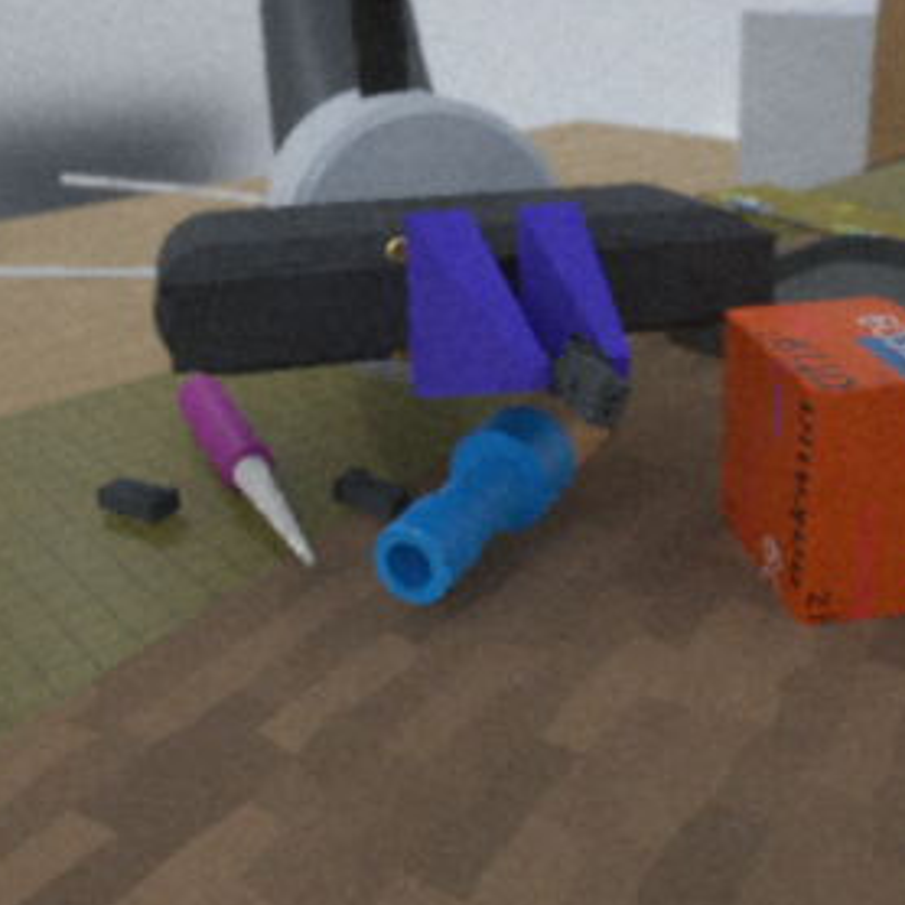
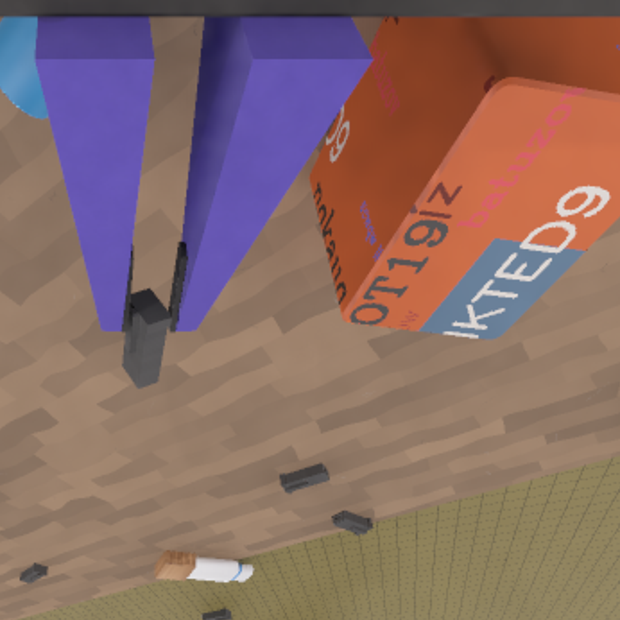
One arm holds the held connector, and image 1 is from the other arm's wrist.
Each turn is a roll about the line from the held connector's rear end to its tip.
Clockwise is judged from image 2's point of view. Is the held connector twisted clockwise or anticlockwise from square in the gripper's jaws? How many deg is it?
Anticlockwise, 25 degrees
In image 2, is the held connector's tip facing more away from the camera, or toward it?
Away
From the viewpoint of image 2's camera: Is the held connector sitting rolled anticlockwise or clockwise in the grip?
Anticlockwise
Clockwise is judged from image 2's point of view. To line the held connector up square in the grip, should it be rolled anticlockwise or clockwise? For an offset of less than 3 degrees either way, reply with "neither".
Clockwise
